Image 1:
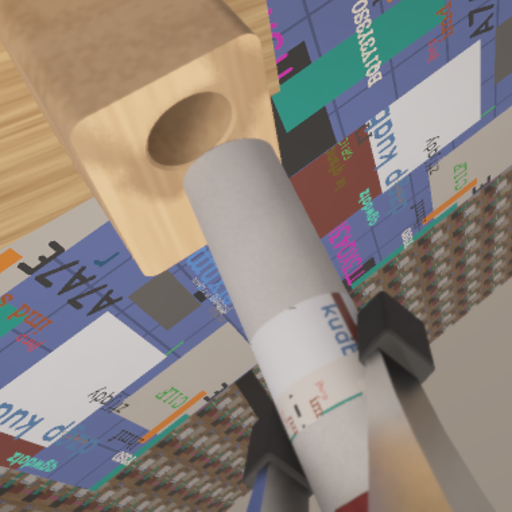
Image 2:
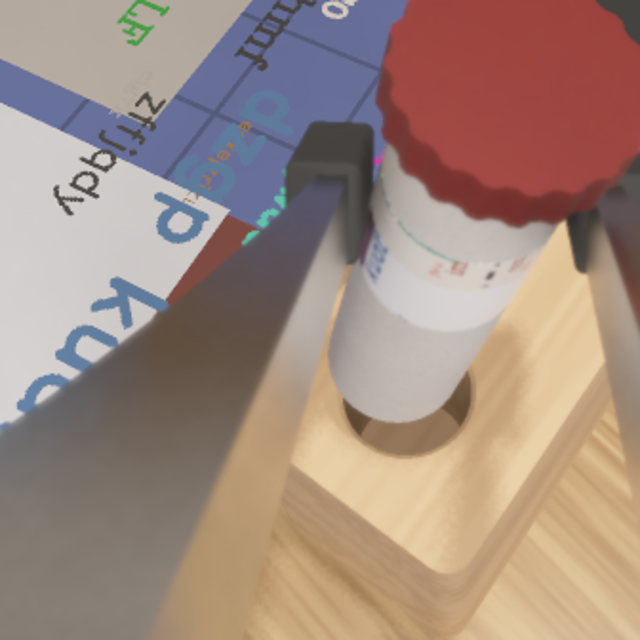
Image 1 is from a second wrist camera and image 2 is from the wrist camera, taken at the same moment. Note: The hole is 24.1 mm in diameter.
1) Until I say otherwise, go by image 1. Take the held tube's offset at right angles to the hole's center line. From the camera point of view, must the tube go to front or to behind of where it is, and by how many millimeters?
To behind, 0.6 mm
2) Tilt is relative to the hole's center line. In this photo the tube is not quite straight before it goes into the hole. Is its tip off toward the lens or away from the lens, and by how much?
Toward the lens, 2°
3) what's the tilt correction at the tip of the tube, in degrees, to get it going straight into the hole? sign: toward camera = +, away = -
-2°
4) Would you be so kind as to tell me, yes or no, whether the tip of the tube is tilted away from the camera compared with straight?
No
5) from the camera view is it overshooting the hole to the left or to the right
to the right
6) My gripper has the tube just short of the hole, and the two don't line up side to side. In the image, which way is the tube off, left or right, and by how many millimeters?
Right, 1.6 mm
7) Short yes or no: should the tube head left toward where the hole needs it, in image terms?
Yes
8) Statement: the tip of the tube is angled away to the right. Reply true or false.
true
